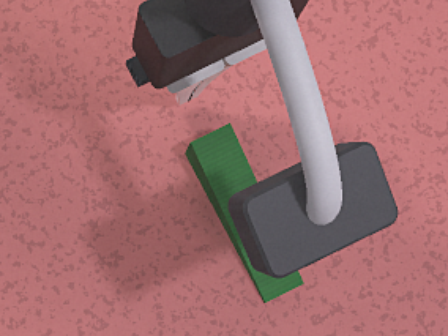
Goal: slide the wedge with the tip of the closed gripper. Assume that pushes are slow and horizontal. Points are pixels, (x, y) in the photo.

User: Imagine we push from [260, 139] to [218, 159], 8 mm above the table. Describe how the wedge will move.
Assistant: It slides, and turns counterclockwise by about 20° (seen from above).
